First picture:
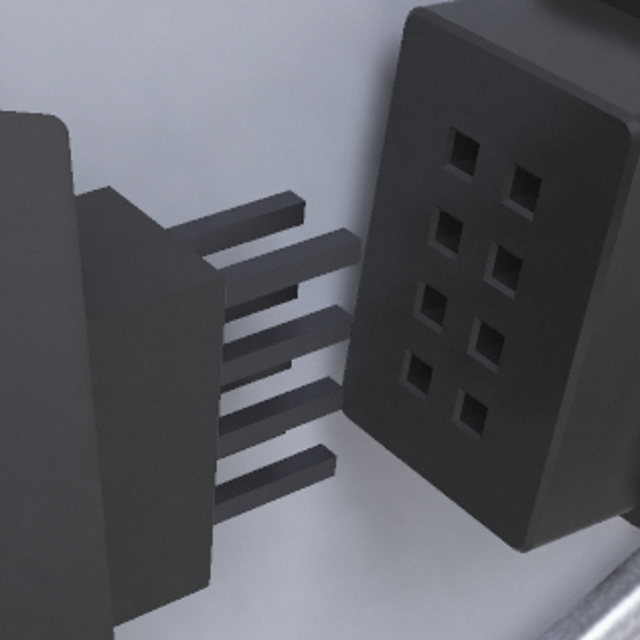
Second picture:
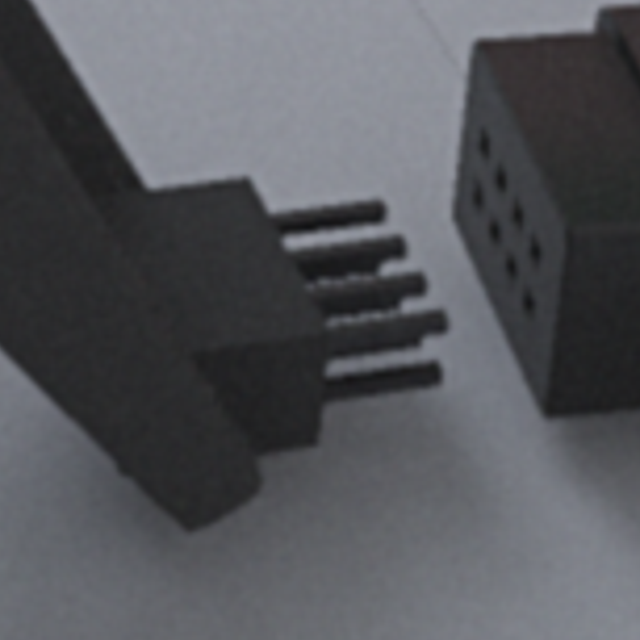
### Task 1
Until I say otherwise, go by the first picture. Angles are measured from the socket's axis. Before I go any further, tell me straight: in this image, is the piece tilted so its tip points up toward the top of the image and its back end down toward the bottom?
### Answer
Yes

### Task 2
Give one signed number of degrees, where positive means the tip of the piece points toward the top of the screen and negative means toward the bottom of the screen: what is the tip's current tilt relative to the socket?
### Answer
3.2

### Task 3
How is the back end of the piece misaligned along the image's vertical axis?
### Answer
Tilted down

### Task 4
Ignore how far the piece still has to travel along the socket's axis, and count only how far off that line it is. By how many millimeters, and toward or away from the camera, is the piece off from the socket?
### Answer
5 mm away from the camera.

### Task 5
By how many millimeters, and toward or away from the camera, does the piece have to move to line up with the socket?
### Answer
5 mm toward the camera.

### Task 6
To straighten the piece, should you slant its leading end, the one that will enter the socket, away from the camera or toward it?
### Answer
away

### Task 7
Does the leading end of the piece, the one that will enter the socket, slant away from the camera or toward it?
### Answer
toward

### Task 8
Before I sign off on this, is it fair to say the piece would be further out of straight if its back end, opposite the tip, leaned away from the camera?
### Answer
Yes
